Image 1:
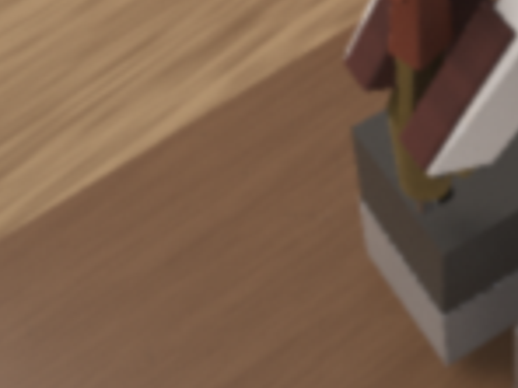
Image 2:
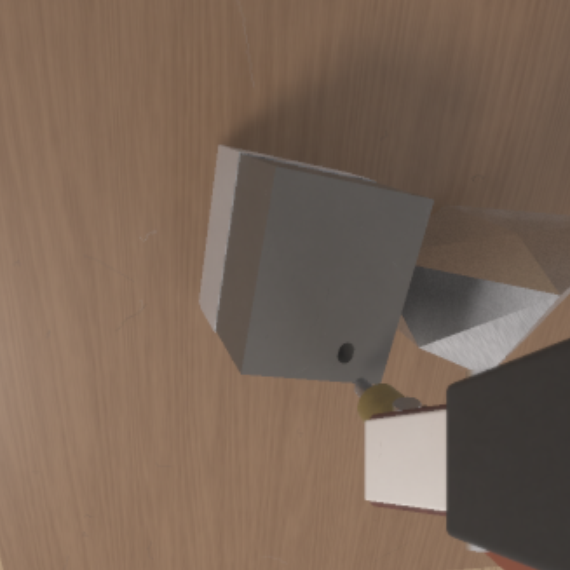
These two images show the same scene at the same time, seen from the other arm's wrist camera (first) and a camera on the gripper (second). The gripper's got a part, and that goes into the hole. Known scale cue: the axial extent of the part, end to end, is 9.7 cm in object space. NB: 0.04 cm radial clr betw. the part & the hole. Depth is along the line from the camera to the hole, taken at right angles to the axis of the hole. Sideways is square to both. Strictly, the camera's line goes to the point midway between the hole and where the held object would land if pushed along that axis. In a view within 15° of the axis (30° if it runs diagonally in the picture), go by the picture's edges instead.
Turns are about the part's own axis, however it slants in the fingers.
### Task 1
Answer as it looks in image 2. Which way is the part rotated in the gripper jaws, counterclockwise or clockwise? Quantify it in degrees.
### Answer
18° counterclockwise
